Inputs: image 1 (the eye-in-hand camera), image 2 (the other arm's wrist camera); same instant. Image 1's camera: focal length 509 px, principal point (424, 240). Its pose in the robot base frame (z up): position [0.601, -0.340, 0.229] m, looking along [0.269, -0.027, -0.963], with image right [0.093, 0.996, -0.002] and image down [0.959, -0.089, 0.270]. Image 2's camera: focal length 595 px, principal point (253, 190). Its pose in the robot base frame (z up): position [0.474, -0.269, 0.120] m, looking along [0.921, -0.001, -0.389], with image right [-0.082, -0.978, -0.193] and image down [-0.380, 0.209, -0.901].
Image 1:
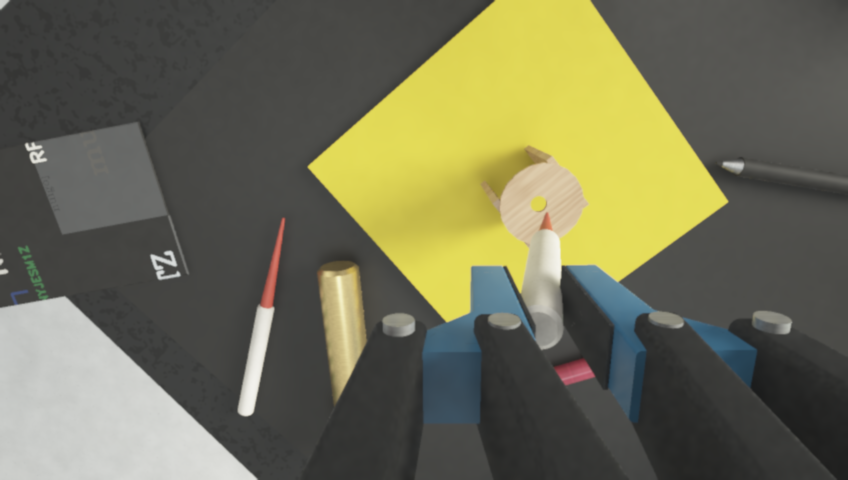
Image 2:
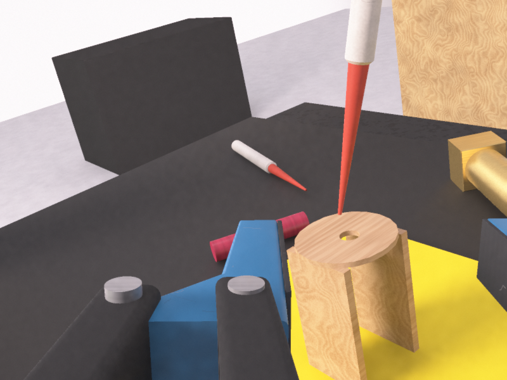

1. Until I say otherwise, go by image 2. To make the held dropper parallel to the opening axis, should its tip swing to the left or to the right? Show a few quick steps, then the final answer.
Tip at (339, 214)
50 mm back along its center line: (358, 64)
If it were straight, that would be at (316, 65)
The difference has a component of 41.4 px to the right
At about 3.43 px/mm, that's 41.4 / 3.43 = 12.1 mm
Its rear end leans asin(12.1 / 50) = 14° that way, so its tip points to the left
So: Right
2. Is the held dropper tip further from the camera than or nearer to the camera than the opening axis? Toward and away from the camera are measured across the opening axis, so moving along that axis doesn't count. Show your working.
Image 2: tip at (339, 214), opening at (349, 235)
Image 1: tip at (547, 213), opening at (538, 204)
Let g be the gap along the axis, d the offset away from image 2's camera, and s the offset to the right in image 2
s ≈ -2.1 mm
In image 2 it looks 7.3 mm out along the axis: 0.88 g + 0.48 d = 7.3
In image 1 it looks 0.5 mm across the axis (down is positive): 0.78 d + 0.62 s = 0.5
Solving: g = 7.0 mm, d = 2.3 mm
So: Further
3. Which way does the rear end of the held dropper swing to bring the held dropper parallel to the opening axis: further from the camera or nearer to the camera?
Further
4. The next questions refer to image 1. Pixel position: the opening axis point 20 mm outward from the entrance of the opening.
(550, 215)
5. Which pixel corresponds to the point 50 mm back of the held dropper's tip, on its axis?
(545, 241)
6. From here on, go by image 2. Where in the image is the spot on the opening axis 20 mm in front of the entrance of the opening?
(341, 180)
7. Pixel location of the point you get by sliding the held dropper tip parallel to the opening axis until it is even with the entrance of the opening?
(342, 232)
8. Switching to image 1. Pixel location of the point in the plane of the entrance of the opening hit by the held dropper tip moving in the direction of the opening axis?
(543, 209)
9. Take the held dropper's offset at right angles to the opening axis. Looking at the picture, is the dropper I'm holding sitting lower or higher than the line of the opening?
lower
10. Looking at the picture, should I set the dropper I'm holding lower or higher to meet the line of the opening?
higher
